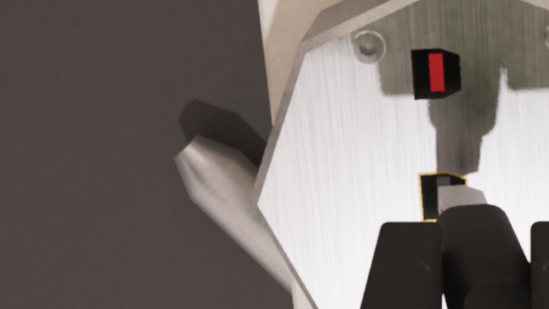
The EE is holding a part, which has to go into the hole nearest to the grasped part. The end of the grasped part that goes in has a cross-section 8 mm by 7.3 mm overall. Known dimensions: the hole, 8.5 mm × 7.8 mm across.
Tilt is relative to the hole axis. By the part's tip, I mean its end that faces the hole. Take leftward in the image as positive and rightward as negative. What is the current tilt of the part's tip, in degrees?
7.0°
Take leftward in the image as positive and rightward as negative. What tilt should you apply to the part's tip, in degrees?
-7.0°
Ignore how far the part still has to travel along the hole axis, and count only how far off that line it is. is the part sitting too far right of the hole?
yes
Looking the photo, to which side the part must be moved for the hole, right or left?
Left
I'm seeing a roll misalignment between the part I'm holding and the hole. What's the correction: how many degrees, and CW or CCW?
2.4° CCW
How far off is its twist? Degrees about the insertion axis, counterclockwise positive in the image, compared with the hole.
-2.4
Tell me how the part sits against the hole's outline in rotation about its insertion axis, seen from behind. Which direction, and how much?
Clockwise, 2.4 degrees
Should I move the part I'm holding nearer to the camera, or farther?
I should move it farther.
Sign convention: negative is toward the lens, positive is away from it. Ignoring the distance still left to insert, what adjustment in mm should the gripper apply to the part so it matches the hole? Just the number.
1
